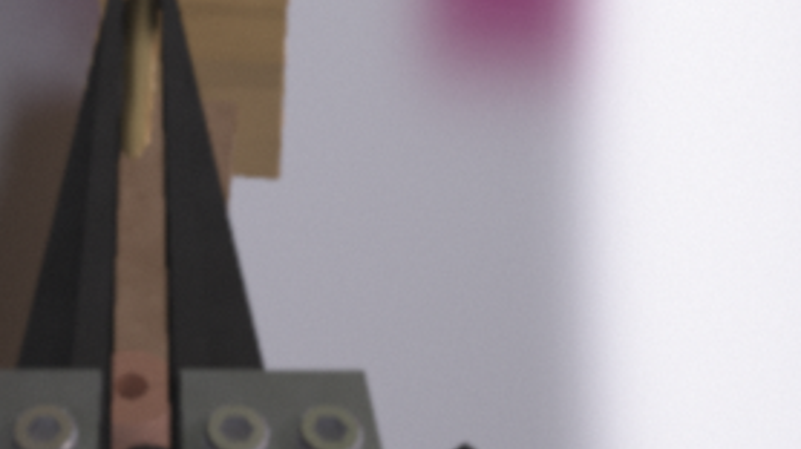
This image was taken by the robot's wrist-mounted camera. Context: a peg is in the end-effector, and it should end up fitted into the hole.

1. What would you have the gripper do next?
Swing the peg's tail end 3 deg to the left and 6 deg toward the viewer, pivoting on its tip. Shift the peg 1 mm away from the viewer. Then slide it straight in.
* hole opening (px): x=131, y=386
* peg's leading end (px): x=131, y=156
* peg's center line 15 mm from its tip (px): x=136, y=82
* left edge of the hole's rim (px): x=114, y=386
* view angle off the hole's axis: 43 deg
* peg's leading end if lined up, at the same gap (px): x=131, y=152
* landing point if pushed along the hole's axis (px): x=131, y=391
